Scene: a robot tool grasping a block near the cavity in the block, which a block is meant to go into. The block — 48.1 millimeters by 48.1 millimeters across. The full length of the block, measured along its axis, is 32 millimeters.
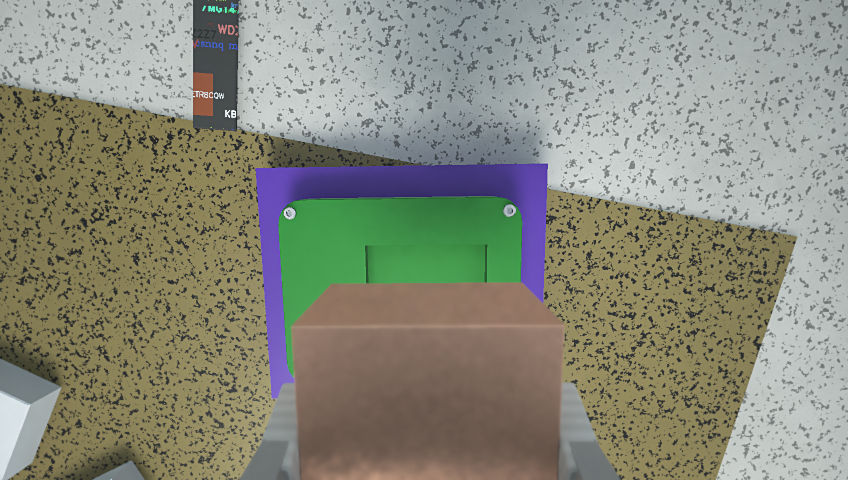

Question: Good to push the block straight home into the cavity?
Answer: Yes. It's lined up and straight, so guide it straight in.
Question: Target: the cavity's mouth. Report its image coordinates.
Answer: (426, 304)
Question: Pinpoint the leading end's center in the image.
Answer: (426, 372)
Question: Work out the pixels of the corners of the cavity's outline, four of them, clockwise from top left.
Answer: (365, 245), (487, 244), (485, 360), (368, 360)
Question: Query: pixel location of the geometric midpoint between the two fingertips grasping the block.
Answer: (427, 403)
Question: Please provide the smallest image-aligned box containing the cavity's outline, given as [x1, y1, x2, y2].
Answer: [365, 244, 487, 360]
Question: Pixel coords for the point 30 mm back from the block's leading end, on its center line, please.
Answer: (427, 444)
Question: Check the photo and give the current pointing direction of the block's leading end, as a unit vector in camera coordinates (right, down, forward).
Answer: [0.03, -0.15, 0.99]
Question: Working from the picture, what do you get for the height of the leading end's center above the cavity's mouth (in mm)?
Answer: 64 mm
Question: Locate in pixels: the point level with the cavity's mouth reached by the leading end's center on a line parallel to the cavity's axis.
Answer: (426, 302)
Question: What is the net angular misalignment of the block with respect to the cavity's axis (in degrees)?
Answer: 0°
